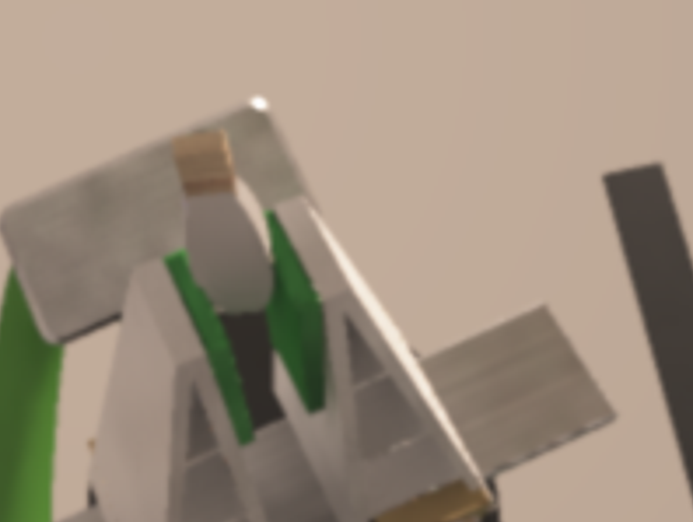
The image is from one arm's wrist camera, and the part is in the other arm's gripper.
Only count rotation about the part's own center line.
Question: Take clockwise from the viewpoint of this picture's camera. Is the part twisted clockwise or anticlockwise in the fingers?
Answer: clockwise

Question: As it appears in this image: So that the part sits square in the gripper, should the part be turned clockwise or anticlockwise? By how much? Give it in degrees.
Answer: anticlockwise, 20°

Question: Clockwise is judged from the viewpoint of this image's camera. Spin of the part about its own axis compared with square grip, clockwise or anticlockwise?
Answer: clockwise
